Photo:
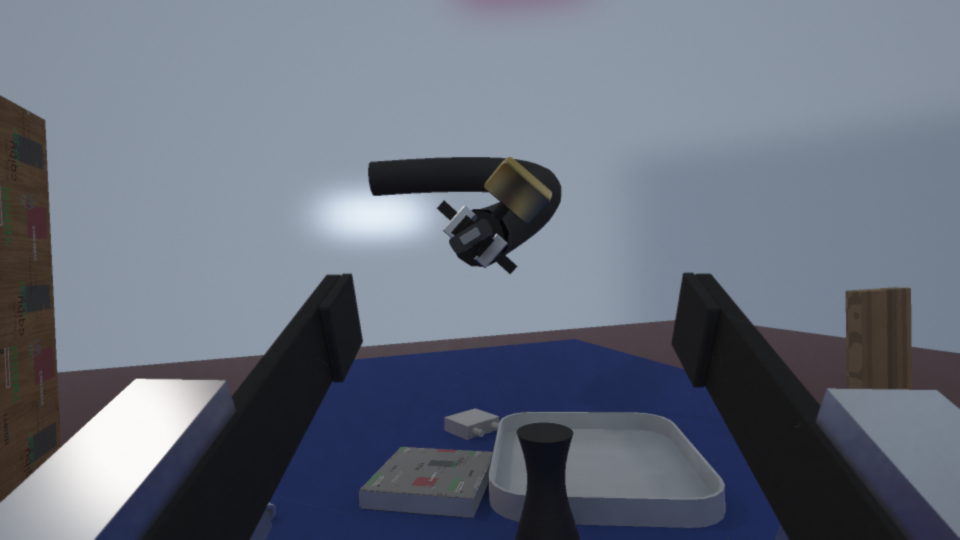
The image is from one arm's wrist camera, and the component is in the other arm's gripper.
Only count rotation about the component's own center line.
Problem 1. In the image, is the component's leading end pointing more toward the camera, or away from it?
Toward
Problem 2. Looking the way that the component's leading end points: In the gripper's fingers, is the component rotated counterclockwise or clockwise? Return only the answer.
Counterclockwise
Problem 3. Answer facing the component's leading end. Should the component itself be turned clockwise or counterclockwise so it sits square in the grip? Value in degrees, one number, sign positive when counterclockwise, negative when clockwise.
17
